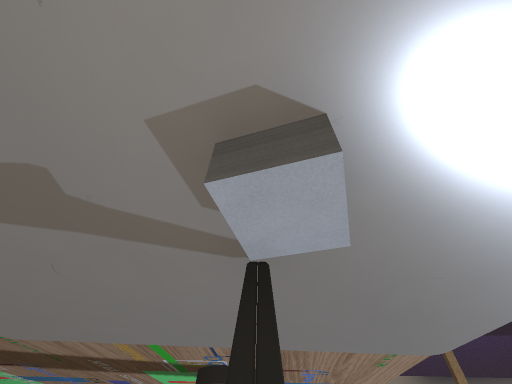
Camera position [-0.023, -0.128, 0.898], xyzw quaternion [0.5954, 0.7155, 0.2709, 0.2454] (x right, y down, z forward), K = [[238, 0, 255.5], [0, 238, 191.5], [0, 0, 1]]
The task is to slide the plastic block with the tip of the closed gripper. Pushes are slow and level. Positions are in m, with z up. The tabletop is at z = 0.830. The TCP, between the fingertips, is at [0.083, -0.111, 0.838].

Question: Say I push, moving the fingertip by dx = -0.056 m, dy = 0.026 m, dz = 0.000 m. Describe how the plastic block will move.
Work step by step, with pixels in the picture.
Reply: The push goes from [257, 267] to [360, 193].
In the picture, it goes mostly right.
The center of mass is at [283, 195]. Projected to the push's height, it's at [283, 190].
The push's line passes below the center of mass.
Pushing right, below the center of mass, turns it counterclockwise.
Answer: It slides, and turns counterclockwise by about 30° (seen from above).
